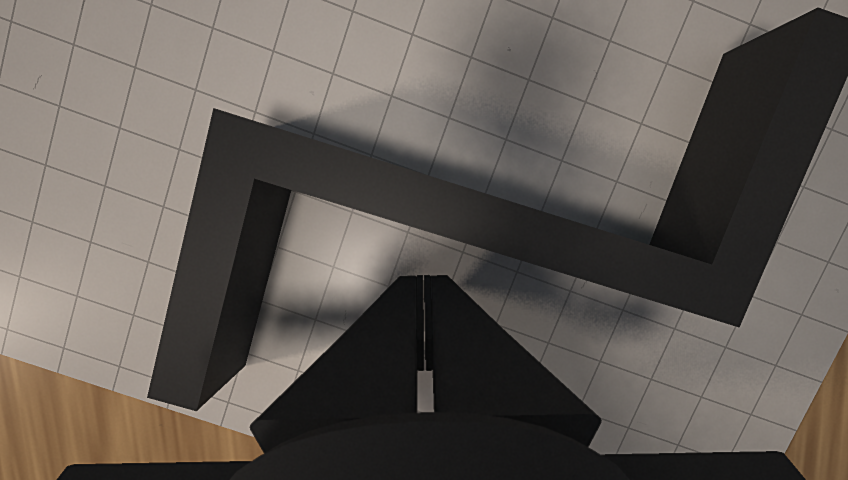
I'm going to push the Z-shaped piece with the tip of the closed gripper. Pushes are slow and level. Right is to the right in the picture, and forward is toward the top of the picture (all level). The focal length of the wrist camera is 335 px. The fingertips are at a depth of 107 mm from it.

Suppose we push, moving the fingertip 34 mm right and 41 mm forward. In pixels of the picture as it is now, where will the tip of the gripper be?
(534, 160)

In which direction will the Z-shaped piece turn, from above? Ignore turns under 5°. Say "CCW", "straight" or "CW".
straight

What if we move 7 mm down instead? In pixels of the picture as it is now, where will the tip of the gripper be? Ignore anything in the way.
(423, 285)
